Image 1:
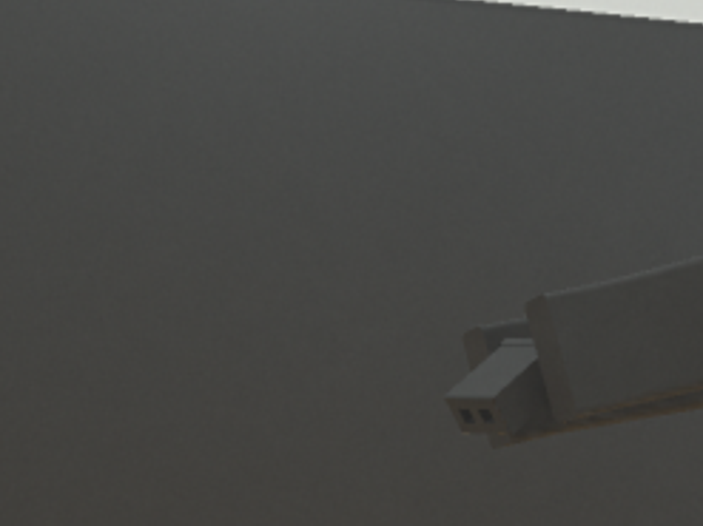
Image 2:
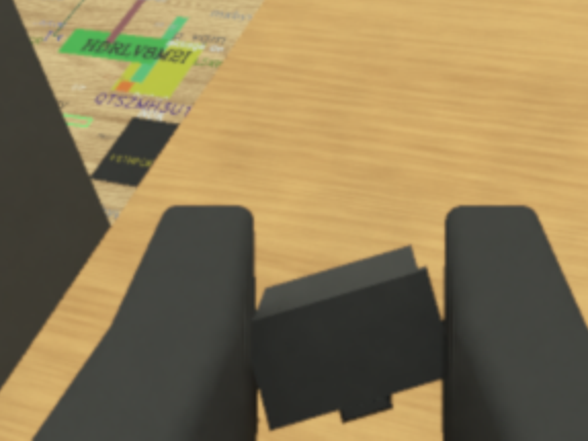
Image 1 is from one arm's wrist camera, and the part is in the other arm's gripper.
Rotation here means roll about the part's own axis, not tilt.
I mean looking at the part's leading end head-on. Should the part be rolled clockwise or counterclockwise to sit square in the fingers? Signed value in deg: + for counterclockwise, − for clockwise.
16.0

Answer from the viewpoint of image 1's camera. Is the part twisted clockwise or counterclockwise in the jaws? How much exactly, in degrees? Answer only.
16.0° clockwise
